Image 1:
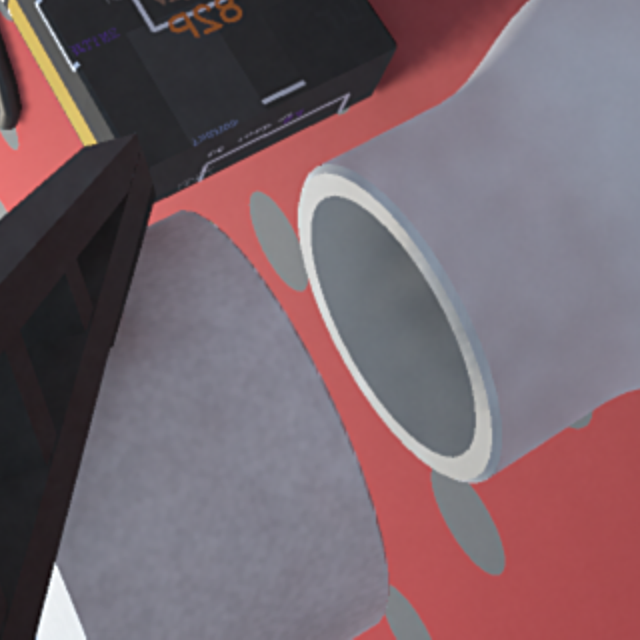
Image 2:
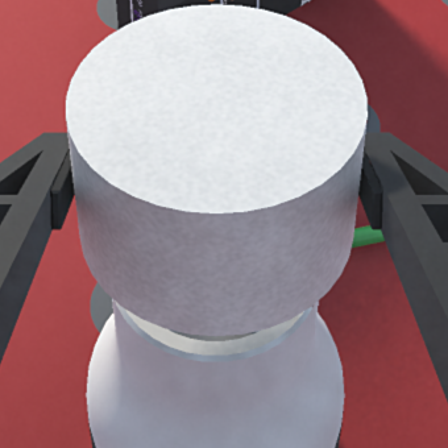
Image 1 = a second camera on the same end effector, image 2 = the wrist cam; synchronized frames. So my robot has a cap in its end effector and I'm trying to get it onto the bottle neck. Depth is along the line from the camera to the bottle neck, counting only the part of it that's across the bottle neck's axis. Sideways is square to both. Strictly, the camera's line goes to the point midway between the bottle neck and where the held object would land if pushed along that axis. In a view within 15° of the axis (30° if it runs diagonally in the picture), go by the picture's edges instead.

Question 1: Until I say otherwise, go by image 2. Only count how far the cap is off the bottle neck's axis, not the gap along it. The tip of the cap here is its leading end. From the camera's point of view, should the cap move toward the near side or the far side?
Toward the far side.

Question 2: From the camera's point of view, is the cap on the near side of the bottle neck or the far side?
The near side.

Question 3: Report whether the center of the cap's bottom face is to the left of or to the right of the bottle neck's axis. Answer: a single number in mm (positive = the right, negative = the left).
0.2

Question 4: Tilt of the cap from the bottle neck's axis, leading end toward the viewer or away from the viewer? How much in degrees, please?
toward, 3.0 degrees

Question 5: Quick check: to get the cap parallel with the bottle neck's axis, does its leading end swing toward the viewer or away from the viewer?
away

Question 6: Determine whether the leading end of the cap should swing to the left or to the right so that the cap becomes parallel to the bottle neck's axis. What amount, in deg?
0.0 degrees
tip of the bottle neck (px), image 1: [388, 325]
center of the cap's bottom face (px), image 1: [271, 412]
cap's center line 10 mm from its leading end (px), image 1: [156, 474]
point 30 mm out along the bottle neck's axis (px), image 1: [61, 514]
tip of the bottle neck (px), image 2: [215, 264]
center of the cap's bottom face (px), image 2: [216, 220]
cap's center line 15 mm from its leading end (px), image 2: [216, 135]
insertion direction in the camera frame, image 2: [0.00, 0.76, 0.65]
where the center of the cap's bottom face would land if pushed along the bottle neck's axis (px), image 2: [216, 281]
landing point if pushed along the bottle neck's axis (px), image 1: [405, 334]
